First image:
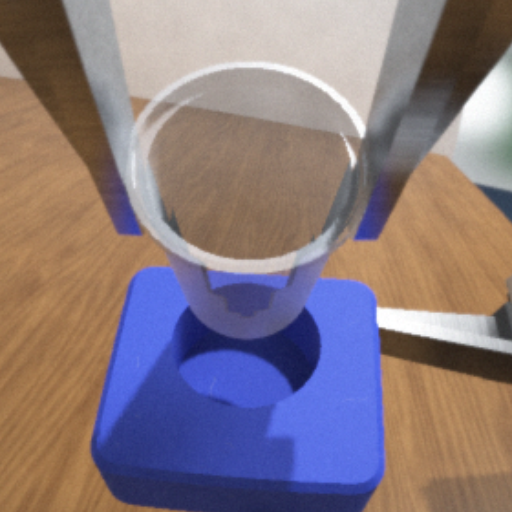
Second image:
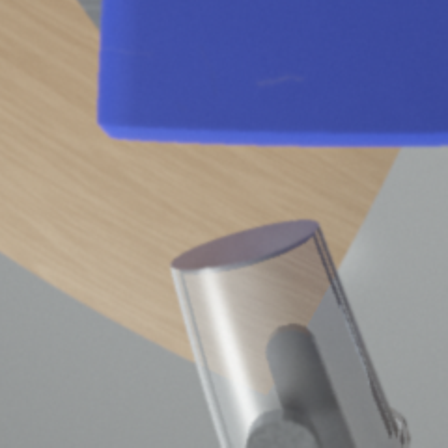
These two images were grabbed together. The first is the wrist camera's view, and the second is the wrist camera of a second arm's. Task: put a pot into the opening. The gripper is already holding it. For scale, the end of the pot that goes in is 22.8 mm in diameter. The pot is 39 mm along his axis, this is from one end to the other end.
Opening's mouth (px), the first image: (246, 341)
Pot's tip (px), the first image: (246, 276)
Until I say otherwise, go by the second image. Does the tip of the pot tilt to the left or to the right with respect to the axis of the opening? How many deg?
17 deg left
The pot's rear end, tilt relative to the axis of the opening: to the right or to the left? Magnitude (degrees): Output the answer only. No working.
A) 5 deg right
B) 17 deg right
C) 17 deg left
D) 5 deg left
B
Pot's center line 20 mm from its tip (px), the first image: (247, 225)
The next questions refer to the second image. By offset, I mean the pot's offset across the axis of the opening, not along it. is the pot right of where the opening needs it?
no
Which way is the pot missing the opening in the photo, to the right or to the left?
It's missing it to the left.
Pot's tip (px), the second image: (244, 243)
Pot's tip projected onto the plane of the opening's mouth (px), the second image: (246, 131)
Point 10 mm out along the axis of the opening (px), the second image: (261, 199)
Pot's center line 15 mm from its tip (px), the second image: (273, 334)
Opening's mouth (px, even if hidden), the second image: (263, 131)
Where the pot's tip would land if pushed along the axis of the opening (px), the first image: (245, 330)
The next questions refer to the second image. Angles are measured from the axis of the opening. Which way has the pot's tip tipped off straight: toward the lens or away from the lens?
Away from the lens, by 2°.
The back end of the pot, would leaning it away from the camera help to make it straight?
Yes
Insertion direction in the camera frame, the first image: [-0.02, 0.71, 0.70]
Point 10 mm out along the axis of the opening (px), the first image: (247, 311)
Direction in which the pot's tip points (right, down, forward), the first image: [-0.01, 0.48, 0.88]
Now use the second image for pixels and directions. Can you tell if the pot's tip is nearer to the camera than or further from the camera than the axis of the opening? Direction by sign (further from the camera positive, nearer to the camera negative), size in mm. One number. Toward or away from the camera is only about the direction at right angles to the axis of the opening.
0.5
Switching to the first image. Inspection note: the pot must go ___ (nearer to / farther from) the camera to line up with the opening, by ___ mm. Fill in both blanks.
Nearer to, 2.5 mm
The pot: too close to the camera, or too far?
Too far
